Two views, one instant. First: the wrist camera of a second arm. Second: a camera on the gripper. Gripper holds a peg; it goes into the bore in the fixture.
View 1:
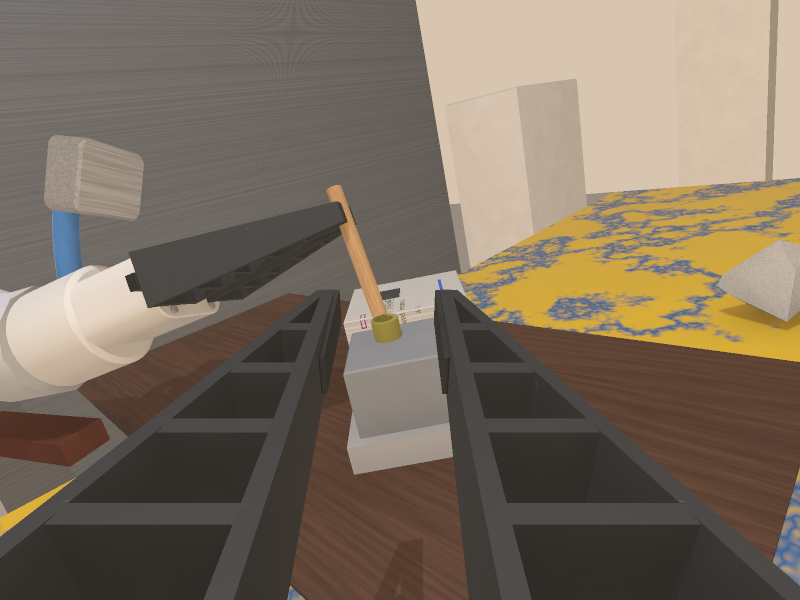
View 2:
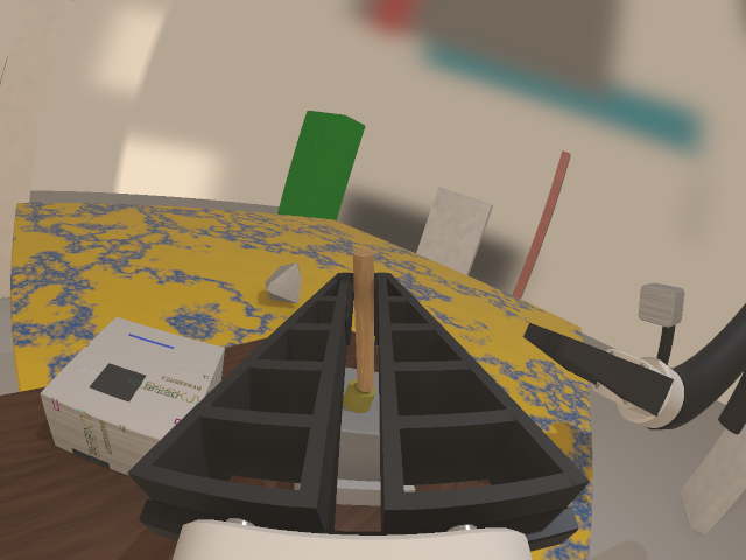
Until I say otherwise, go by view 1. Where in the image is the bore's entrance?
(384, 318)
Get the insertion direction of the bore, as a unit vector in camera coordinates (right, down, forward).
[0.20, 0.93, 0.30]
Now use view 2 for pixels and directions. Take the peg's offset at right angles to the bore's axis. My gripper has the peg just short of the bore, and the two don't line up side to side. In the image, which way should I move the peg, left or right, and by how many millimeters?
Left, 1.4 mm
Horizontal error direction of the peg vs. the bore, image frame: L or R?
R
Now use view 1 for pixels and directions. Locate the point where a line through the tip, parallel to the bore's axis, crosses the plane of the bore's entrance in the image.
(381, 320)
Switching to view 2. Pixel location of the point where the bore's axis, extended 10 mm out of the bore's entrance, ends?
(367, 371)
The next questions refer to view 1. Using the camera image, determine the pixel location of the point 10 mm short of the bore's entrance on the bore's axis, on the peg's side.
(380, 301)
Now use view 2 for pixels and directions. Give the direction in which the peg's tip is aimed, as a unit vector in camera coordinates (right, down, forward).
[0.00, 0.88, 0.48]
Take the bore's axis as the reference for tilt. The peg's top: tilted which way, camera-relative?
Toward the camera.
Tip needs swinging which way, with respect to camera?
Toward the camera.
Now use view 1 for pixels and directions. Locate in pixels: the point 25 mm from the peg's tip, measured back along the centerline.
(363, 270)
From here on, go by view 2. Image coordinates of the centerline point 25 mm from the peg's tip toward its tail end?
(365, 347)
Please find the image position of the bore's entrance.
(362, 387)
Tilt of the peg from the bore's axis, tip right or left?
right
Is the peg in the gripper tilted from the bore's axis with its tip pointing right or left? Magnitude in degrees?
14 degrees right
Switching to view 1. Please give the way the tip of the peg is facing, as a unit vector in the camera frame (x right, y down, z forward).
[0.34, 0.94, -0.03]
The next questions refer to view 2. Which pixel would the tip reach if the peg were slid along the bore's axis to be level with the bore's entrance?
(364, 390)
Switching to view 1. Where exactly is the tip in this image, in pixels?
(379, 315)
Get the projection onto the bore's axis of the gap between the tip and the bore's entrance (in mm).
2.6
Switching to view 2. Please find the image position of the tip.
(365, 386)
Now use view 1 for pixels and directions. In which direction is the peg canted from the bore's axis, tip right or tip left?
right
